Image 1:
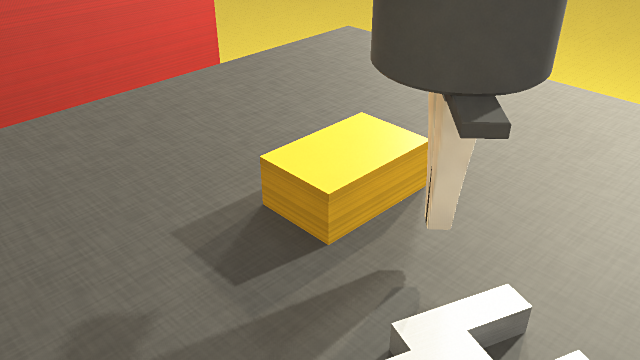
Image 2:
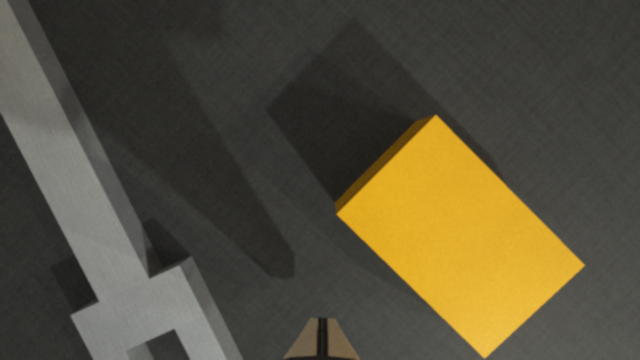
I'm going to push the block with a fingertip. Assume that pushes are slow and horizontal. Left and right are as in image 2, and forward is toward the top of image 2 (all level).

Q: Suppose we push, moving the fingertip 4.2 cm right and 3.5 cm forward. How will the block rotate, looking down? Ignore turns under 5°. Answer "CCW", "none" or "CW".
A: none

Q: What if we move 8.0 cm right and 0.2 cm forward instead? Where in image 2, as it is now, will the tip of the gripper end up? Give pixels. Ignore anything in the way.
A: [510, 327]

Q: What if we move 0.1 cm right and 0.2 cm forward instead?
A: [324, 326]
